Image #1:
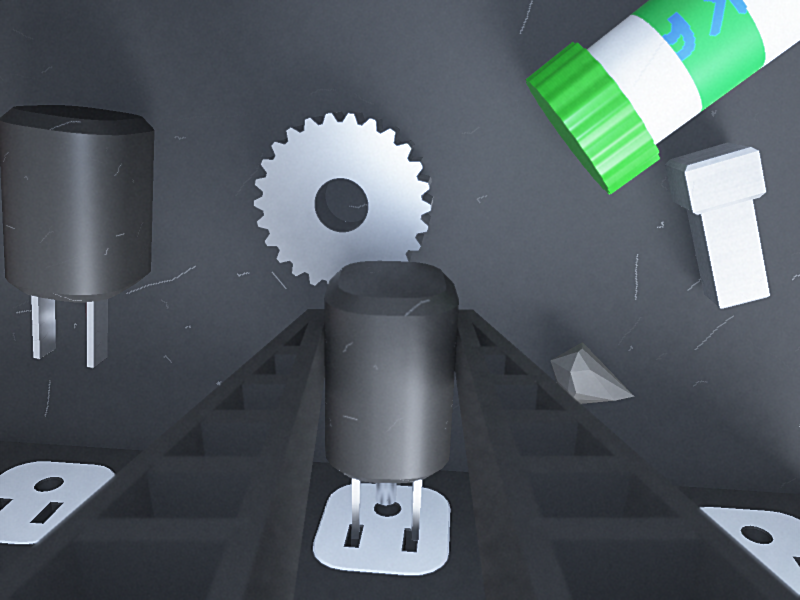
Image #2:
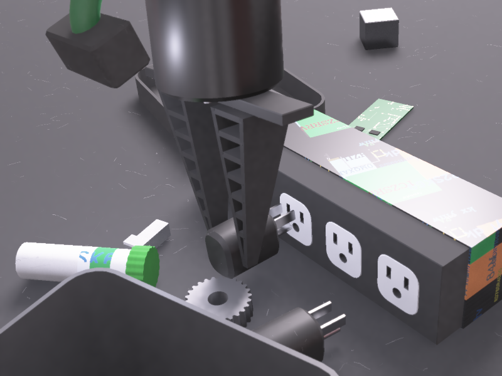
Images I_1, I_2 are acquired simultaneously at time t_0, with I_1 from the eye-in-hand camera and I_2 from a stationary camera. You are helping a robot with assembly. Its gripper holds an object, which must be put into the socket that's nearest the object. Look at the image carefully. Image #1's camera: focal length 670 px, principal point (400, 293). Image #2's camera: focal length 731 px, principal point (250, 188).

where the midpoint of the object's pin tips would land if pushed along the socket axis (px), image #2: (294, 214)
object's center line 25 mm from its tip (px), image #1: (388, 416)
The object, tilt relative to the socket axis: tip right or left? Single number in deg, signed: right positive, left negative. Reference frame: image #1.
-1
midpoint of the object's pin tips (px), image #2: (289, 217)
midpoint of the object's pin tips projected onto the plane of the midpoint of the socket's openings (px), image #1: (385, 533)
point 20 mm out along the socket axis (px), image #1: (385, 446)
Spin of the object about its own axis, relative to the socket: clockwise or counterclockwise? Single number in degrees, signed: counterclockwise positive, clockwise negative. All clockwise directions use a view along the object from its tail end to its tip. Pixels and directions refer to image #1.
6
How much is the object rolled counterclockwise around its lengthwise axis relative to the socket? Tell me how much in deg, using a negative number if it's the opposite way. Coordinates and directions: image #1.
6
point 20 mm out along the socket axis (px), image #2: (270, 233)
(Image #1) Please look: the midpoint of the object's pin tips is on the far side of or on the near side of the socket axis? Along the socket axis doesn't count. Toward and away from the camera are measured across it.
near side
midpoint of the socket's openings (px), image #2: (295, 219)
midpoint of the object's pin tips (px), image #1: (385, 516)
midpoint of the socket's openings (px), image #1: (384, 523)
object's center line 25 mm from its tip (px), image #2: (257, 234)
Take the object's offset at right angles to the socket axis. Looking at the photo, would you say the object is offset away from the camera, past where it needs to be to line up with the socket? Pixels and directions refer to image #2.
No
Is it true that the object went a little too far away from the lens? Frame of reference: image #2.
No
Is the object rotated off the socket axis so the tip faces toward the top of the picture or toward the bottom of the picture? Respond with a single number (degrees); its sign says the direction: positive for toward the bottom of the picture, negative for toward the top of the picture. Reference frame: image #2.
1
